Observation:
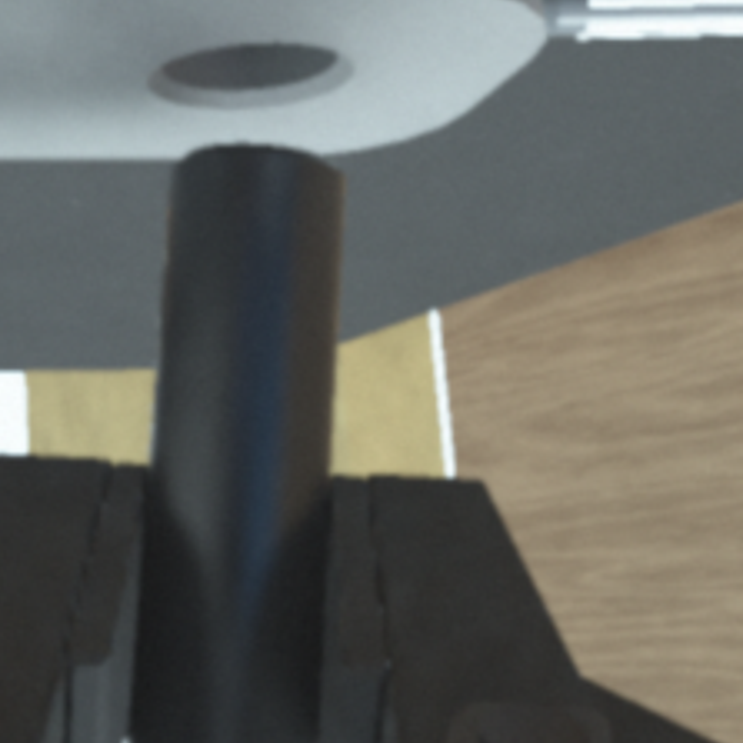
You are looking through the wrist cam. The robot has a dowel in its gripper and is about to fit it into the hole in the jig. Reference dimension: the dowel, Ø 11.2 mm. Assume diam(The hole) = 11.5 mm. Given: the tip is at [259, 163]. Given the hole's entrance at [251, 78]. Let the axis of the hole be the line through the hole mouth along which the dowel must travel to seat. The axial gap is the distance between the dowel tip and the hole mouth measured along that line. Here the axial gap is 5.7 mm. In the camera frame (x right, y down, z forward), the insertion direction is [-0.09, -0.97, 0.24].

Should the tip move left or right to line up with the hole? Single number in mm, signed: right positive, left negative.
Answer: 0

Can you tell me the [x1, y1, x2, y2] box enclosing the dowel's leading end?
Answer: [184, 142, 334, 181]

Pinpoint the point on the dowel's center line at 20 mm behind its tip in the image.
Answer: [239, 480]

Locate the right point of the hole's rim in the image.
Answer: [339, 71]

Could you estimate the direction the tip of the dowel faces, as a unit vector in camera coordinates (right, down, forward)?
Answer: [0.05, -0.97, 0.24]

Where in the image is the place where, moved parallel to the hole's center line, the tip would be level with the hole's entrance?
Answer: [252, 78]

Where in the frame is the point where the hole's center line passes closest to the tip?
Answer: [258, 163]

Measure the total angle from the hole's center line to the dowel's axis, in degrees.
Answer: 8
